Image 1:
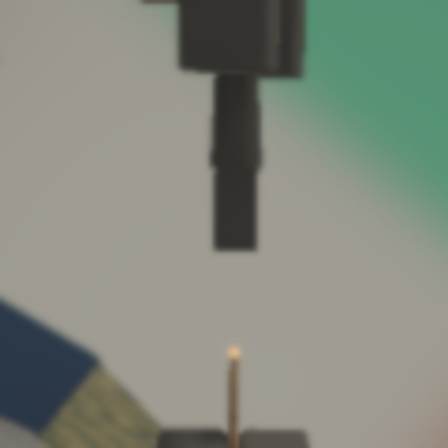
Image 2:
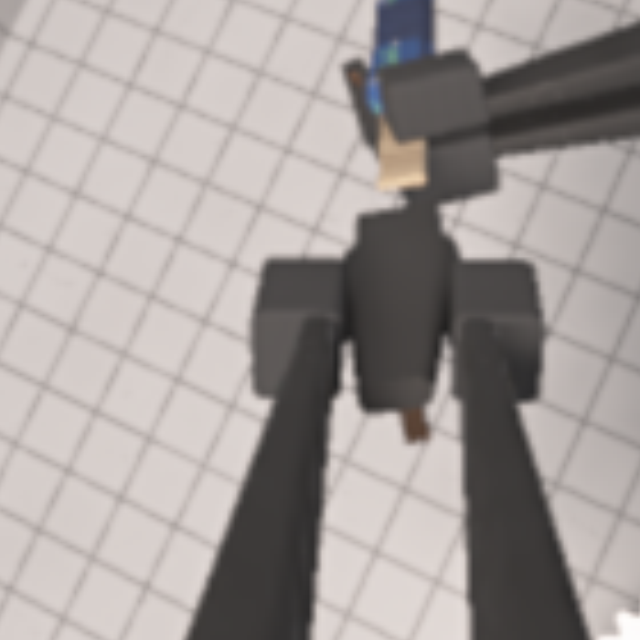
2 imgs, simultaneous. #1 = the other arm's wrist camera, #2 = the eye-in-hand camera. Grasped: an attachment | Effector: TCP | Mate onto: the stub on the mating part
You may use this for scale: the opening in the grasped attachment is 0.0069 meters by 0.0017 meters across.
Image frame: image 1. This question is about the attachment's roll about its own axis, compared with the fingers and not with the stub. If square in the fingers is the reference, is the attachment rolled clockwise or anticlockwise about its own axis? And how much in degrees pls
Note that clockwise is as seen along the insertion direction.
anticlockwise, 12°
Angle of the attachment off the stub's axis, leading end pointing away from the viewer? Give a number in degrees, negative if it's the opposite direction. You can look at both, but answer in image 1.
0
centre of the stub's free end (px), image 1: (233, 352)
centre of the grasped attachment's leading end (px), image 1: (235, 248)
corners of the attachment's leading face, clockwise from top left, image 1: (214, 243), (255, 244), (257, 252), (213, 252)
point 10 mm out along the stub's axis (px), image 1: (234, 280)
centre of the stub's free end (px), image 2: (401, 181)
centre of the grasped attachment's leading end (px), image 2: (400, 225)
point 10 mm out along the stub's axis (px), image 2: (400, 211)
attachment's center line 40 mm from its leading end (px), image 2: (396, 387)
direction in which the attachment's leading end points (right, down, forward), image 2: [0.01, -0.43, 0.91]
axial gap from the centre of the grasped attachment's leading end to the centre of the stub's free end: 14.4 mm
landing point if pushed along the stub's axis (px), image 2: (402, 181)
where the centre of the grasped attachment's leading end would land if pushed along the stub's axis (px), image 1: (234, 352)
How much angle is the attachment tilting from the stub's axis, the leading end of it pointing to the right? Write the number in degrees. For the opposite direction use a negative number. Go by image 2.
0
